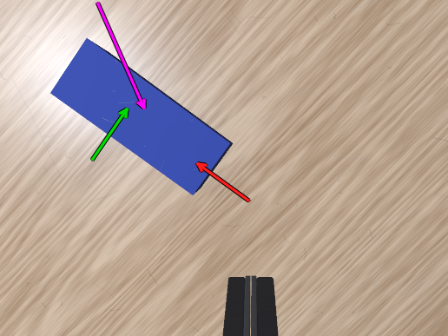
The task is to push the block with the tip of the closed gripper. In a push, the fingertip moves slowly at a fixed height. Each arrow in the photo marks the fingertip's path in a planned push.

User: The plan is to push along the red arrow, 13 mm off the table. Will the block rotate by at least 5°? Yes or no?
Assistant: No
